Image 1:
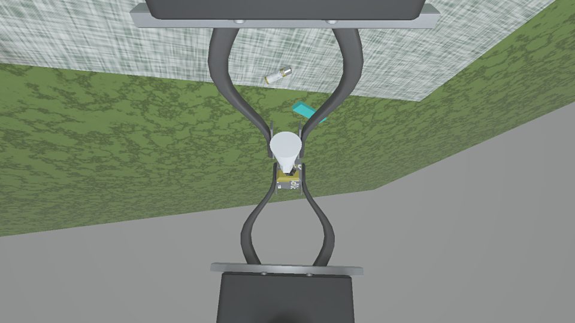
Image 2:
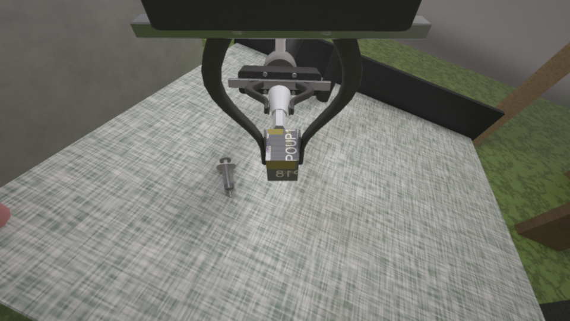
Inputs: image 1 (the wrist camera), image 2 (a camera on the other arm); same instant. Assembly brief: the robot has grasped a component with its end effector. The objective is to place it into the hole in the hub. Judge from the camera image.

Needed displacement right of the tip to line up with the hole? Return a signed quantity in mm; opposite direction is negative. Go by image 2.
+2.8
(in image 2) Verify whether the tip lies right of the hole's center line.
no
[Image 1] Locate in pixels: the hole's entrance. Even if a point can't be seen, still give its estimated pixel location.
[289, 170]
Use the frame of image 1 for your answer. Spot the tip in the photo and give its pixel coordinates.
[286, 167]
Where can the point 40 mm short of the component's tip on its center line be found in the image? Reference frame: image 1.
[285, 148]
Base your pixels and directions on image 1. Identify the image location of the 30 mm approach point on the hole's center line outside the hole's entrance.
[290, 157]
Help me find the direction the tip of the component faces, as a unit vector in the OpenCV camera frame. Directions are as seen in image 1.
[0.00, 0.35, 0.94]
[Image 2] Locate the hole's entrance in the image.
[283, 135]
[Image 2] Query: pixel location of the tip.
[279, 129]
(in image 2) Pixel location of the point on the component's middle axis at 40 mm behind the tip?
[279, 98]
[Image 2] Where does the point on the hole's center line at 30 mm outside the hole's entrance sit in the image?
[282, 110]
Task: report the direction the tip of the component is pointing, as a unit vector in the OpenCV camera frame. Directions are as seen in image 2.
[0.02, 0.77, -0.64]
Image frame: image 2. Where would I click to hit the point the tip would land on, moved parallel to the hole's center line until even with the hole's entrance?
[279, 135]
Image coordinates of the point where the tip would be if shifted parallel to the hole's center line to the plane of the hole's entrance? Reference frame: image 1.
[286, 170]
